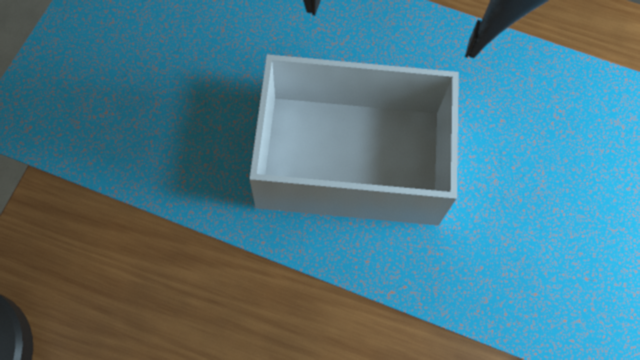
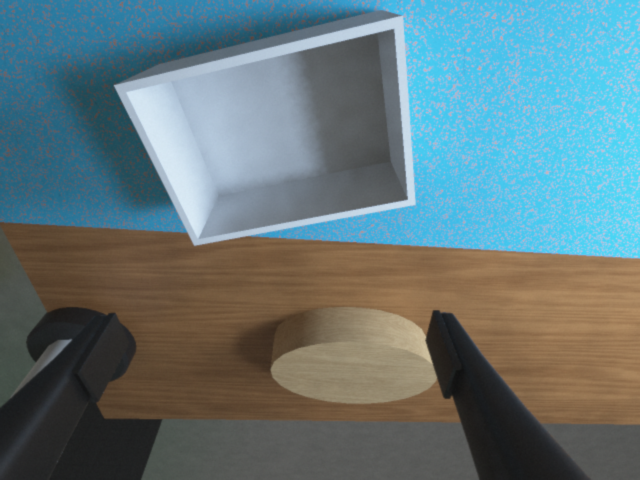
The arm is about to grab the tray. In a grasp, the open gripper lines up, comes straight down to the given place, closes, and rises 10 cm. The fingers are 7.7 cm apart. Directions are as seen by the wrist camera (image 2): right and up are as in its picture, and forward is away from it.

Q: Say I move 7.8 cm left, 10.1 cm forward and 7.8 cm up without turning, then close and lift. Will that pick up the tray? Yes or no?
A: Yes

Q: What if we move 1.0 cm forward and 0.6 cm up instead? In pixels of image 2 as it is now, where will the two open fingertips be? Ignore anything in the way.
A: [143, 298] and [417, 296]

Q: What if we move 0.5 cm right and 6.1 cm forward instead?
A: [213, 292] and [396, 291]
